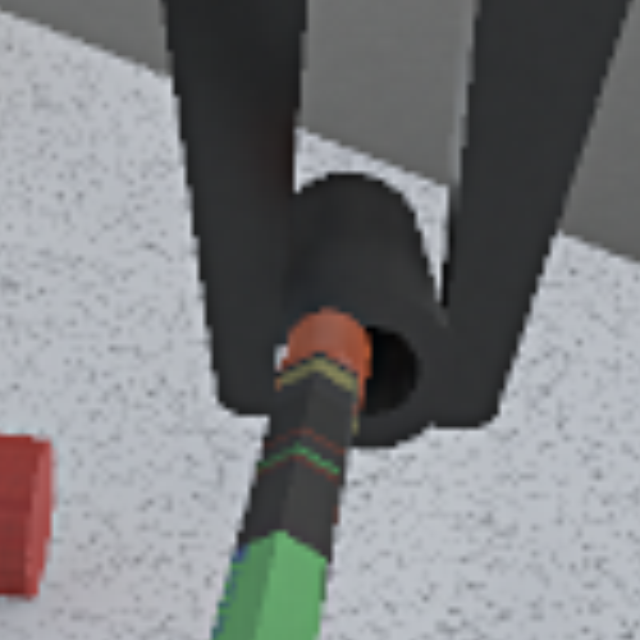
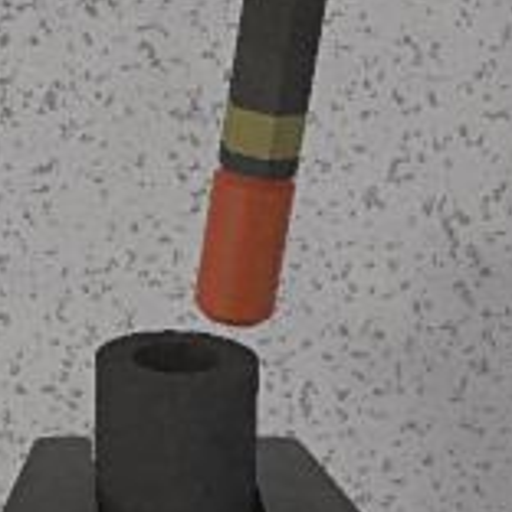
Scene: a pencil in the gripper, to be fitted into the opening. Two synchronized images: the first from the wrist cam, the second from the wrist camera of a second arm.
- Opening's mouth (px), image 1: (372, 371)
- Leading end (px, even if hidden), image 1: (328, 348)
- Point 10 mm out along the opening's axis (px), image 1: (380, 411)
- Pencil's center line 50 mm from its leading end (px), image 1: (288, 531)
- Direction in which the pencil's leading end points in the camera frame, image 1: [0.18, -0.23, 0.95]
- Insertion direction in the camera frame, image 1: [0.07, -0.31, 0.95]
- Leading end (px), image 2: (232, 315)
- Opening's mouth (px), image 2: (176, 357)
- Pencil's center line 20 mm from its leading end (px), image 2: (267, 103)
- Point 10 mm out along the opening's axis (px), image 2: (178, 254)
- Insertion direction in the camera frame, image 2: [0.00, 0.98, 0.20]
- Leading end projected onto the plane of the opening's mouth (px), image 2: (230, 372)
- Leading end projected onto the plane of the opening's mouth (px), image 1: (325, 328)

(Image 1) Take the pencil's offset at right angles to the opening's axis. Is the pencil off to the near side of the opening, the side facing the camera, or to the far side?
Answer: near

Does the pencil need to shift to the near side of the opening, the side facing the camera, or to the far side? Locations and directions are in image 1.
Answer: far

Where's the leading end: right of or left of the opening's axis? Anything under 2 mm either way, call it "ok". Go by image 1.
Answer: Left

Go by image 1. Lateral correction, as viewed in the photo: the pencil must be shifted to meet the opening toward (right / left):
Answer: Right

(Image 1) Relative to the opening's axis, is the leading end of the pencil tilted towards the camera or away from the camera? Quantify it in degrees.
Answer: Away, 5°

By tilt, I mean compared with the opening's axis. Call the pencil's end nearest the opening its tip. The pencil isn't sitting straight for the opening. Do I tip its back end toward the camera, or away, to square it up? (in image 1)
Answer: Away

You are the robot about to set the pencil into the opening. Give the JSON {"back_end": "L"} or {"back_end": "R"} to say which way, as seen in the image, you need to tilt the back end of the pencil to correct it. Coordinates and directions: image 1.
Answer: {"back_end": "R"}

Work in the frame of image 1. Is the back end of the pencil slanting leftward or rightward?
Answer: It slants leftward.

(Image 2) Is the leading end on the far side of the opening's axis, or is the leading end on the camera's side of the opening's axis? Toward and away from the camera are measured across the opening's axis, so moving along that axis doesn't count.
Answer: Camera's side

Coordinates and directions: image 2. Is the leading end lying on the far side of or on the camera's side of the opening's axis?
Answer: Camera's side

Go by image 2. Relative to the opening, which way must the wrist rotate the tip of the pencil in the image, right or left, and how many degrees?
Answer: Right, 7 degrees
